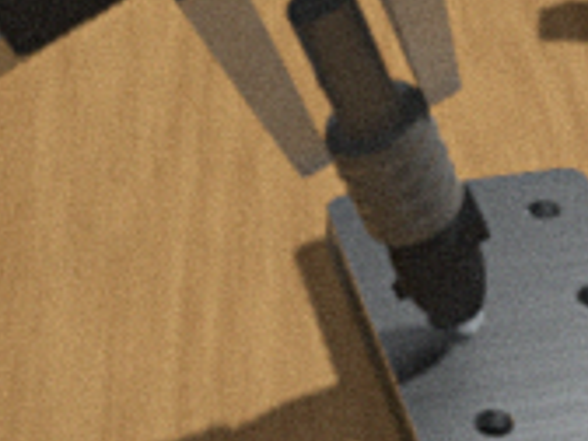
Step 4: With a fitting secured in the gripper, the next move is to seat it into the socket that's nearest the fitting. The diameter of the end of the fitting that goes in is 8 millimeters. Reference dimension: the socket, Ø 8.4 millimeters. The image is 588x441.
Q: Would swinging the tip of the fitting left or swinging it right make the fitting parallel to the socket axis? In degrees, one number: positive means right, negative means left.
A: -21
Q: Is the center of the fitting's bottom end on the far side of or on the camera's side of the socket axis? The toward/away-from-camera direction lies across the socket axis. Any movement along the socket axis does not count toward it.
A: camera's side
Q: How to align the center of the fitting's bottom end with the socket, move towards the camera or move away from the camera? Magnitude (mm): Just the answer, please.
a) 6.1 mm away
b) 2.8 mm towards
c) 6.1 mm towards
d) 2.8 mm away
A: d
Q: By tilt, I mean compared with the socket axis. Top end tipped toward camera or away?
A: toward
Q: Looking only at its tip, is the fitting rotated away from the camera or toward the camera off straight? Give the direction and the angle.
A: Away from the camera, 13°
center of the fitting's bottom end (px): [465, 321]
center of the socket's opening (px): [445, 317]
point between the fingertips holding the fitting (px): [377, 128]
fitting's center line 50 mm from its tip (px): [392, 162]
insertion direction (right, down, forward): [0.00, 0.65, 0.76]
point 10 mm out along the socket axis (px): [449, 282]
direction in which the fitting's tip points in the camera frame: [0.39, 0.48, 0.79]
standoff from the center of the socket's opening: 1.7 mm
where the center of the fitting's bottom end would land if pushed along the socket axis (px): [465, 327]
